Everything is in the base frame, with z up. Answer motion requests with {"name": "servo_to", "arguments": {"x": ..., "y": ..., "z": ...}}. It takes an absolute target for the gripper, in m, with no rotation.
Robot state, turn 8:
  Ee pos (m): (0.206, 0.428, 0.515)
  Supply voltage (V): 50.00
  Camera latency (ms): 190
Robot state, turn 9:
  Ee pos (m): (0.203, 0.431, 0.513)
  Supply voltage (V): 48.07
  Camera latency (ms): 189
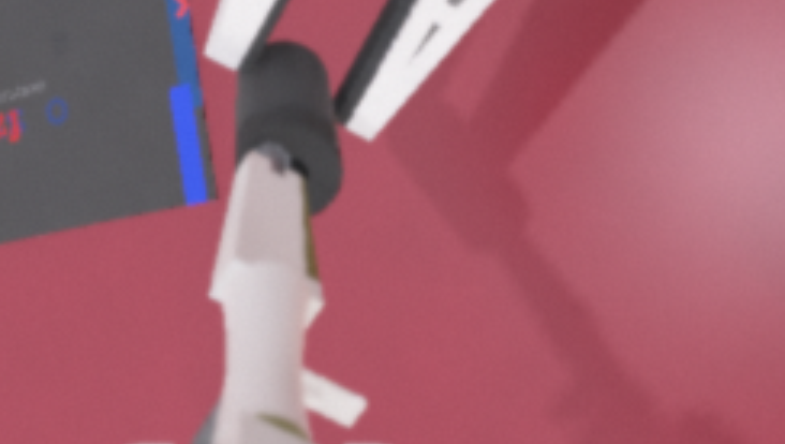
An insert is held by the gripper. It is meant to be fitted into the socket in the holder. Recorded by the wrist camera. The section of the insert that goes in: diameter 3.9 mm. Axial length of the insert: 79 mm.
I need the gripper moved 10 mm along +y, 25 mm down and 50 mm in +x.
{"name": "servo_to", "arguments": {"x": 0.253, "y": 0.441, "z": 0.488}}

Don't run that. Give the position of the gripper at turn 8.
(0.206, 0.428, 0.515)

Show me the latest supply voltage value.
48.07 V
